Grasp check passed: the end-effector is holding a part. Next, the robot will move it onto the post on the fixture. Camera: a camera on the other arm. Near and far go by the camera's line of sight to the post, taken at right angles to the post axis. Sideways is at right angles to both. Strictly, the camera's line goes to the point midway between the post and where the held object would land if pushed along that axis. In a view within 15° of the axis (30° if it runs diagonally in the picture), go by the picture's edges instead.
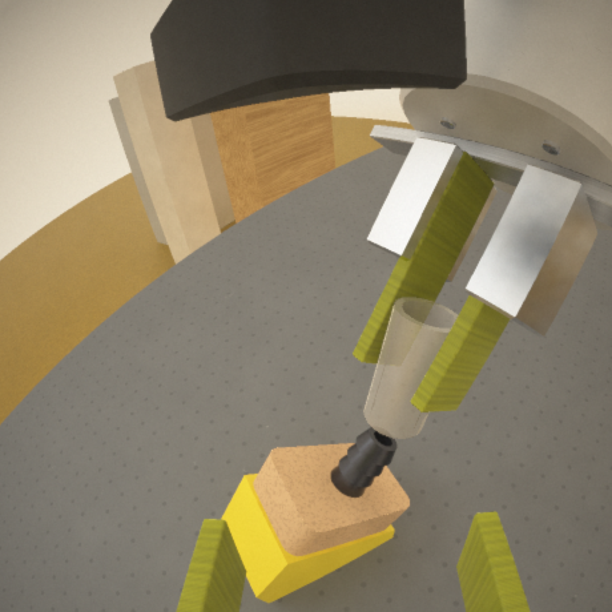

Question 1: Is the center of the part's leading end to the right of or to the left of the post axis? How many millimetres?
left, 1.8 mm

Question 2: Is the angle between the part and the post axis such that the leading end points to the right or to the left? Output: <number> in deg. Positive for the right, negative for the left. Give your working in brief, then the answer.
Leading end at (393, 417)
30 mm back along its center line: (418, 347)
If it were straight, that would be at (442, 352)
The difference has a component of 22.3 px to the left
At about 3.11 px/mm, that's 22.3 / 3.11 = 7.2 mm
Its tail end leans asin(7.2 / 30) = 14° that way, so its leading end points to the right
Answer: +14

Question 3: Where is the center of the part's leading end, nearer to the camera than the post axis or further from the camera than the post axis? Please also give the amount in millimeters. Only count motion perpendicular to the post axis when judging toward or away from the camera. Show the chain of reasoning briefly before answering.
Leading end at (393, 417), post at (383, 438)
Gap along the axis ≈ 11.4 mm
Pushed straight on, it lands at (376, 439)
Its miss has a component of 4.7 px nearer to the camera
Scale that way ≈ 1.32 px/mm
Offset = 4.7 / 1.32 = 3.6 mm
Answer: nearer, 3.6 mm

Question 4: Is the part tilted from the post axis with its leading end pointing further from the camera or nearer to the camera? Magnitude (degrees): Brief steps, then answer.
If it were straight, the part would be seen about 64° from end-on
It's seen about 51° from end-on
Its tail end leans 64 - 51 = 13° nearer to the camera, so its leading end points further from the camera
Answer: further, 13 degrees

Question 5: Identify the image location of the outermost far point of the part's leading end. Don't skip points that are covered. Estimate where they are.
(403, 402)

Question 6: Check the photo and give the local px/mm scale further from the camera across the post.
1.3

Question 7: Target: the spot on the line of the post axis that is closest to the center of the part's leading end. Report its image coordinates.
(400, 417)
